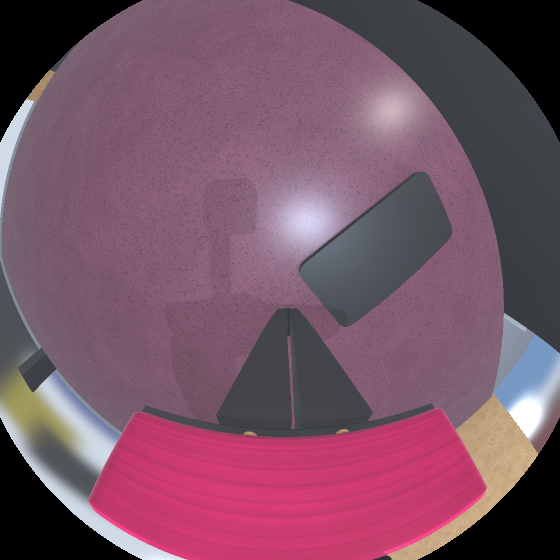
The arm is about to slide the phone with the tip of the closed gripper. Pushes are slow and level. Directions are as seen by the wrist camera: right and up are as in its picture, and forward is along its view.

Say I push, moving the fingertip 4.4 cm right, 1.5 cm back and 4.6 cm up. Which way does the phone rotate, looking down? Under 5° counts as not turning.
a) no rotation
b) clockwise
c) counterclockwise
b
